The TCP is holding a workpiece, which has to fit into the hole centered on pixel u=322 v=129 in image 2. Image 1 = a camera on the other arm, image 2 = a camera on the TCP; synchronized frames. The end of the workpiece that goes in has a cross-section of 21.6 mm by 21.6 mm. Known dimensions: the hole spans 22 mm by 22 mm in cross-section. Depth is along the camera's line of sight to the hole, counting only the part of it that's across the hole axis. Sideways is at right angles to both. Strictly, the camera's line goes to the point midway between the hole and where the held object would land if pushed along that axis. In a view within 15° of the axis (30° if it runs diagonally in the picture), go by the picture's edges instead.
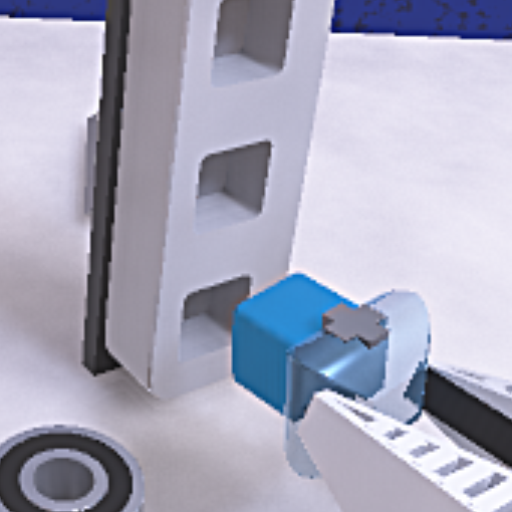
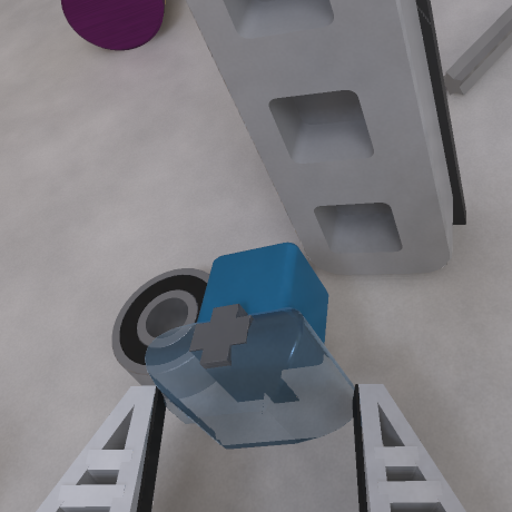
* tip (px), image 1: (265, 325)
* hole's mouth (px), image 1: (232, 187)
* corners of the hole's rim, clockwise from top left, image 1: (201, 156), (273, 138), (261, 216), (191, 236)
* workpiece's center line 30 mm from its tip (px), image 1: (372, 393)
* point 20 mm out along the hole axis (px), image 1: (287, 225)
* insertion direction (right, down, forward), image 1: [-0.51, -0.43, 0.74]
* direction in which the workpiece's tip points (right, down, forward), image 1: [-0.59, -0.37, 0.72]
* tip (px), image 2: (272, 276)
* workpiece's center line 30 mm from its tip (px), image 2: (251, 398)
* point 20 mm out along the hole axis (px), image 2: (307, 190)
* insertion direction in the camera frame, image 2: [0.18, -0.72, 0.68]
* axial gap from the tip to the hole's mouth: 30 mm
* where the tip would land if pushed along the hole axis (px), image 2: (296, 181)
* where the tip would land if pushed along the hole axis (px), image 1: (184, 260)
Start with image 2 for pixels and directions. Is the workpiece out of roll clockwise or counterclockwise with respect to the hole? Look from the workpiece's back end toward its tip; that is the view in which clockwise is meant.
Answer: counterclockwise
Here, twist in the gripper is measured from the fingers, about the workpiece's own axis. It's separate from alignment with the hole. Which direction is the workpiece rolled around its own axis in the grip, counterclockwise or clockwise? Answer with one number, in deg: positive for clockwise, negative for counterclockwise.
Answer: -24
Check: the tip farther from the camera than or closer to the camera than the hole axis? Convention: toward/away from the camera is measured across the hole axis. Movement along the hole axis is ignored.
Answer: farther
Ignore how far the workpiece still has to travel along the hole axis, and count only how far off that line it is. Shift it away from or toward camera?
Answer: Toward
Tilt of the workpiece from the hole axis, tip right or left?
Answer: left
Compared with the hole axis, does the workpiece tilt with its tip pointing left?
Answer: yes
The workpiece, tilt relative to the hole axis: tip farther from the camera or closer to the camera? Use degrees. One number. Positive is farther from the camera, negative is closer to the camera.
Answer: 4
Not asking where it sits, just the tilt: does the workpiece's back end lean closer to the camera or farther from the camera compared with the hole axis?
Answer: closer
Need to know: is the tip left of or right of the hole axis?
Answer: left
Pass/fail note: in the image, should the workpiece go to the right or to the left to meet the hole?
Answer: To the right
